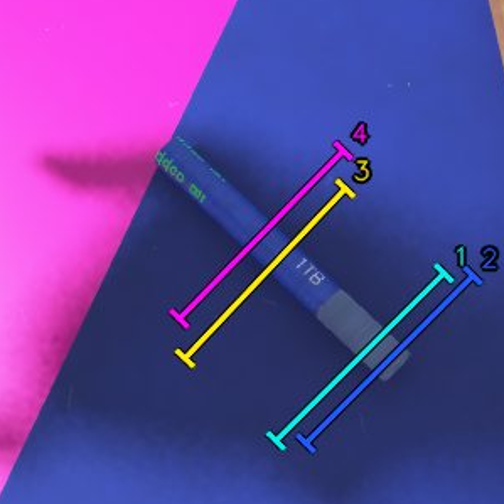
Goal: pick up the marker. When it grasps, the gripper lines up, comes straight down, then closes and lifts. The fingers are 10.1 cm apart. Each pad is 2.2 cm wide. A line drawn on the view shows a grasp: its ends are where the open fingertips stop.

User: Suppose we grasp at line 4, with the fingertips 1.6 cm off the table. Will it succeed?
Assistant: No.
